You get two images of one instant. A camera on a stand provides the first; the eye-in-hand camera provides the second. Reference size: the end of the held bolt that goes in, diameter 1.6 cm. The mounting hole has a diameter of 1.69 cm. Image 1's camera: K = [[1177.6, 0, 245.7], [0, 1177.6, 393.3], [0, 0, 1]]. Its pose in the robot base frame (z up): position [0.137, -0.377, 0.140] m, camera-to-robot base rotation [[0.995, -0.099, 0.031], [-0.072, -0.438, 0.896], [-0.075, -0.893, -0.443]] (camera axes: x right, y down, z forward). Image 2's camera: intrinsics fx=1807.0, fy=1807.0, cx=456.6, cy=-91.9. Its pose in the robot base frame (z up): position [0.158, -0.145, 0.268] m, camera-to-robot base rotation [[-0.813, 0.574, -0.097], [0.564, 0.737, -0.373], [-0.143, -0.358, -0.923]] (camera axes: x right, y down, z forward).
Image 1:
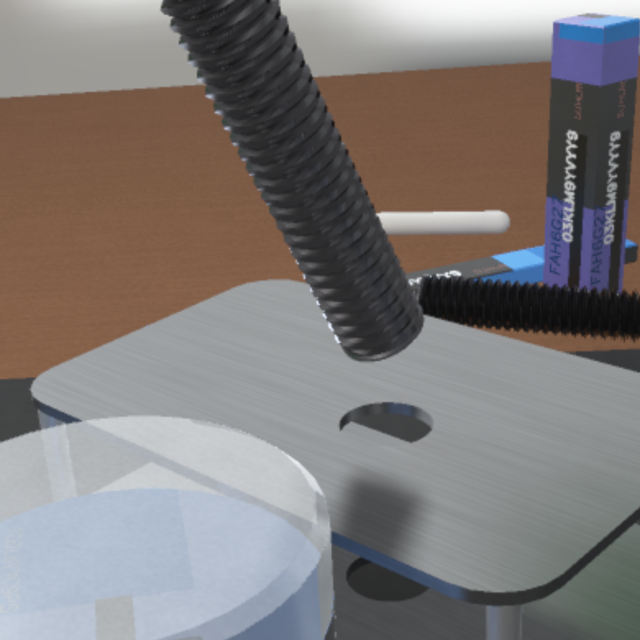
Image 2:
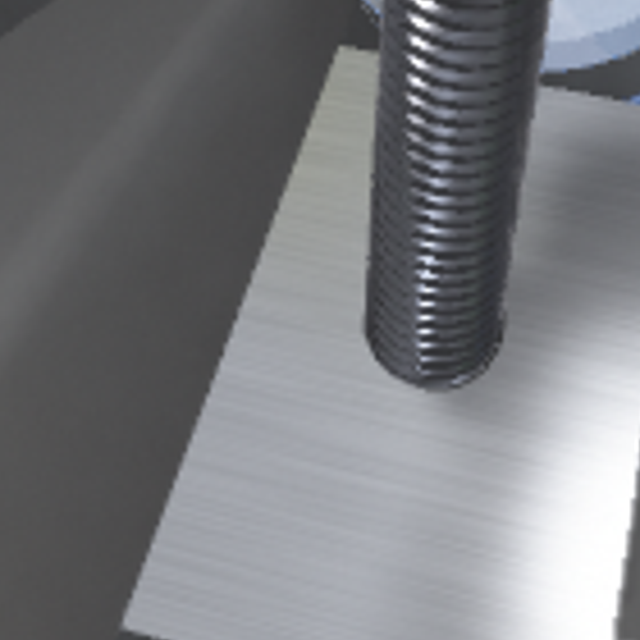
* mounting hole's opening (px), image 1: [386, 423]
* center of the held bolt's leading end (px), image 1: [383, 333]
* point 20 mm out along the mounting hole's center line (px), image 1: [383, 321]
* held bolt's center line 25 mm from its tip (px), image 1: [328, 223]
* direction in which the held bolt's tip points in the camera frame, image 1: [0.43, 0.69, 0.59]
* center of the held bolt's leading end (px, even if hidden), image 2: [431, 330]
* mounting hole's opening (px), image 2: [438, 321]
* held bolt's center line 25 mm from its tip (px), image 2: [444, 210]
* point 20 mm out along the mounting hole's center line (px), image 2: [411, 296]
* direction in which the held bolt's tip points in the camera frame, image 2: [-0.07, 0.68, 0.73]
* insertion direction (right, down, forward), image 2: [0.14, 0.36, 0.92]
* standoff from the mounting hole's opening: 16.1 mm
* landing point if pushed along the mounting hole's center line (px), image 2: [451, 349]
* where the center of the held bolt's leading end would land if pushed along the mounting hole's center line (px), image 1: [385, 413]

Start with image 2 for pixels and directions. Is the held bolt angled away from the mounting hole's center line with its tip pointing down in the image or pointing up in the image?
down

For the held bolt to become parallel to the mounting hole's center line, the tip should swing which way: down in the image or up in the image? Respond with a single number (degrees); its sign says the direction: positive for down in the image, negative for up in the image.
-22

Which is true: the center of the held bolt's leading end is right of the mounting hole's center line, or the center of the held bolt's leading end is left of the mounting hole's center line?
right

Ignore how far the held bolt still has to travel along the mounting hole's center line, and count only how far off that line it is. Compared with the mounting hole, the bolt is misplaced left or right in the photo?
Right

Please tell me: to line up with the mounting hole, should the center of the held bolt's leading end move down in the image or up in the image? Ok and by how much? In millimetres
3.4 mm up

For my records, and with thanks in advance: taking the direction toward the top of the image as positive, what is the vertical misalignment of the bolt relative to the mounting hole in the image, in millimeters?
-3.4 mm
